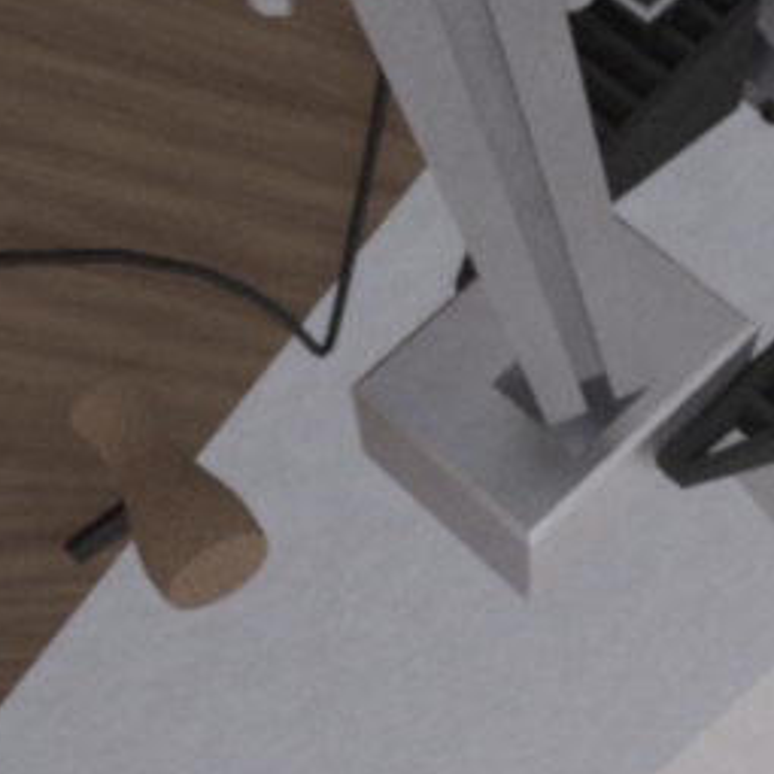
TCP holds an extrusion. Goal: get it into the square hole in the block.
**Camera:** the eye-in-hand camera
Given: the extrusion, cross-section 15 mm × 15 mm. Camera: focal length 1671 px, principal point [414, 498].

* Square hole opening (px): [573, 382]
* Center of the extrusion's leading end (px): [582, 356]
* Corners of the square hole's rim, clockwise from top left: [490, 383], [571, 310], [656, 380], [575, 457]
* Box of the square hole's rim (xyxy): [490, 310, 656, 457]
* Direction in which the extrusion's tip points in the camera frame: [0.21, 0.25, 0.95]
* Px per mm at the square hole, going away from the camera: 6.2
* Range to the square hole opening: 24.0 cm
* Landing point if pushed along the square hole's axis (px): [578, 399]
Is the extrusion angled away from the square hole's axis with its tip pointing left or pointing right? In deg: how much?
Right, 8°
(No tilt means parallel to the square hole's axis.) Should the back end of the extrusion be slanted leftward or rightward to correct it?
It should be slanted rightward.
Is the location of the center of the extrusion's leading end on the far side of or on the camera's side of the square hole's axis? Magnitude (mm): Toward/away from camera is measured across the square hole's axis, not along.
Camera's side, 3 mm
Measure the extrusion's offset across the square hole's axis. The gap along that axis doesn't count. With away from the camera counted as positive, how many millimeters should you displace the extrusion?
3 mm
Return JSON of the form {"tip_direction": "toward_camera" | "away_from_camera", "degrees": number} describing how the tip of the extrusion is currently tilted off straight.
{"tip_direction": "away_from_camera", "degrees": 10}
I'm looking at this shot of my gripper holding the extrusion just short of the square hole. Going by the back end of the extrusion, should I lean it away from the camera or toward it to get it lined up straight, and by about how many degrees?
Away from the camera, 10°
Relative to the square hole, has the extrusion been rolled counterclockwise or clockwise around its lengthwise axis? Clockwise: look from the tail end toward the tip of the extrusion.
Clockwise
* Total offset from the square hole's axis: 3 mm
